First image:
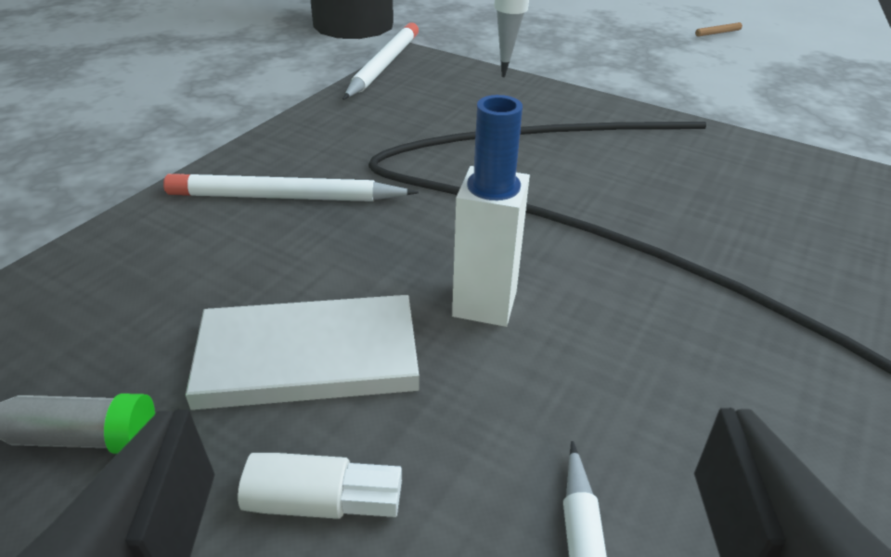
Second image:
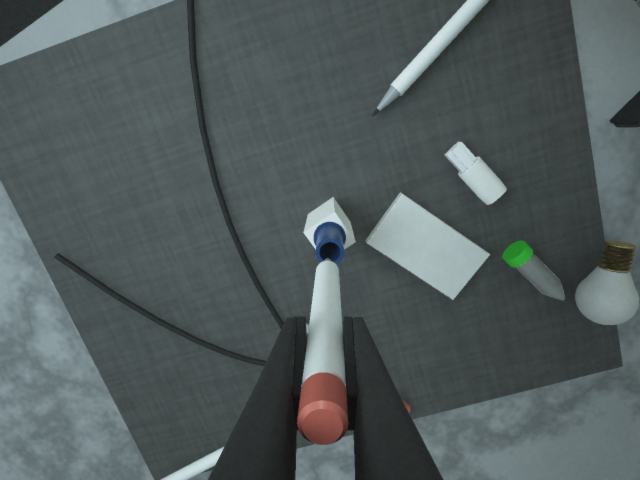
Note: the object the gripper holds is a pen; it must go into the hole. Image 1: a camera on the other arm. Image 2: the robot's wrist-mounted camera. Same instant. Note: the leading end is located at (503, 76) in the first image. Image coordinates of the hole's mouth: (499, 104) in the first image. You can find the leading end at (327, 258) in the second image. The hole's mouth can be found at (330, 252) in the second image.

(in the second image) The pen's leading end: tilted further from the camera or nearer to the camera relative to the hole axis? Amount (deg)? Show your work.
Leading end at (327, 258)
50 mm back along its center line: (326, 298)
If it were straight, that would be at (328, 303)
The difference has a component of 4.7 px nearer to the camera
At about 2.76 px/mm, that's 4.7 / 2.76 = 1.7 mm
Its rear end leans asin(1.7 / 50) = 2° that way, so its leading end points further from the camera
Answer: further, 2°
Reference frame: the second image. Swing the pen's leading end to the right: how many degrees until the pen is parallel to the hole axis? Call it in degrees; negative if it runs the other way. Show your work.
Leading end at (327, 258)
50 mm back along its center line: (326, 298)
If it were straight, that would be at (328, 303)
The difference has a component of 1.4 px to the left
At about 2.97 px/mm, that's 1.4 / 2.97 = 0.5 mm
Its rear end leans asin(0.5 / 50) = 1° that way, so its leading end points to the right
Answer: -1
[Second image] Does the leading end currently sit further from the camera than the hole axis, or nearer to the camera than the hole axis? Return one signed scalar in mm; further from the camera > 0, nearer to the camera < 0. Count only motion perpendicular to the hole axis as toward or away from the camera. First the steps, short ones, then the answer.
The second image: leading end at (327, 258), hole at (330, 252)
The first image: leading end at (503, 76), hole at (499, 104)
Let g be the gap along the axis, d the offset away from the second image's camera, and s the offset to the right in the second image
s ≈ -1.1 mm
In the second image it looks 2.8 mm out along the axis: 0.29 g + 0.96 d + 0.01 s = 2.8
In the first image it looks 8.1 mm out along the axis: 0.9 g + 0.29 d - 0.32 s = 8.1
Solving: g = 8.5 mm, d = 0.4 mm
Answer: 0.4
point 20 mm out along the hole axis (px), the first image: (504, 39)
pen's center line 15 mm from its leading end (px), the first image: (508, 26)
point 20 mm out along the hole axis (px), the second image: (330, 265)
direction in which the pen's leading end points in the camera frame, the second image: [0.03, -0.22, 0.97]
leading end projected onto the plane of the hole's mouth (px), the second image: (327, 253)
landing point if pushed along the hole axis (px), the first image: (501, 103)
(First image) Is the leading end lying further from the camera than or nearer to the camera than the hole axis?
further
